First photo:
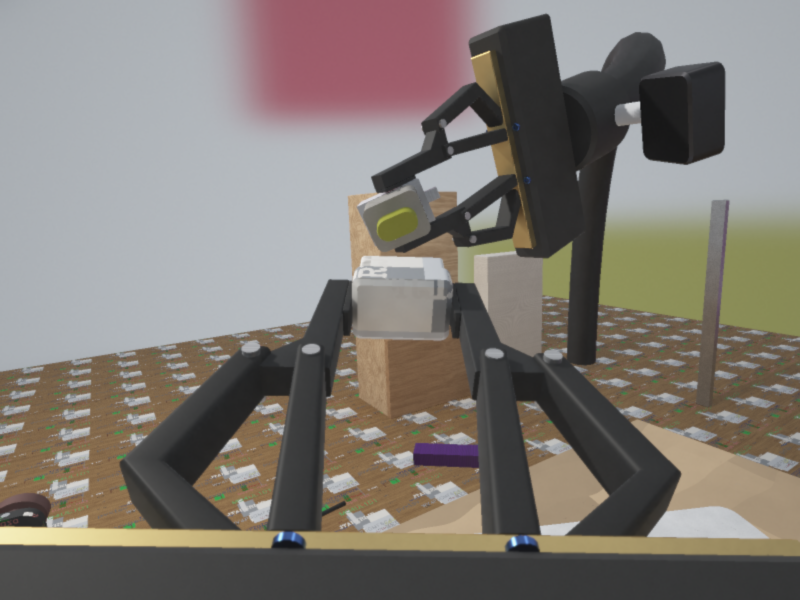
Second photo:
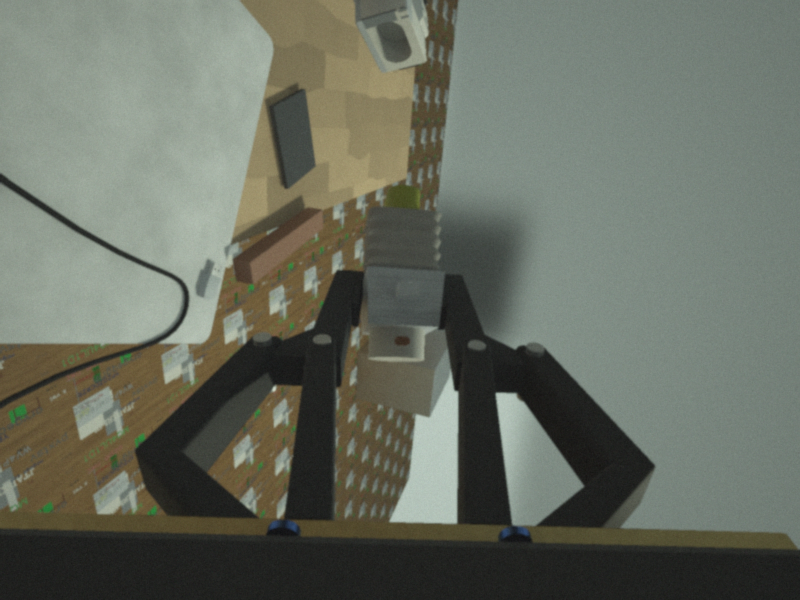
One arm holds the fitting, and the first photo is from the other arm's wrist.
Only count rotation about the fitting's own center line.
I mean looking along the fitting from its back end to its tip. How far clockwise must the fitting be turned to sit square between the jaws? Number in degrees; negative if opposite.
-6
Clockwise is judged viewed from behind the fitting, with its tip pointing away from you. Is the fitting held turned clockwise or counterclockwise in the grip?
clockwise
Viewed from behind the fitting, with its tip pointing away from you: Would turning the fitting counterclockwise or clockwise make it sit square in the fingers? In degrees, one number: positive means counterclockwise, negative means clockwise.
6
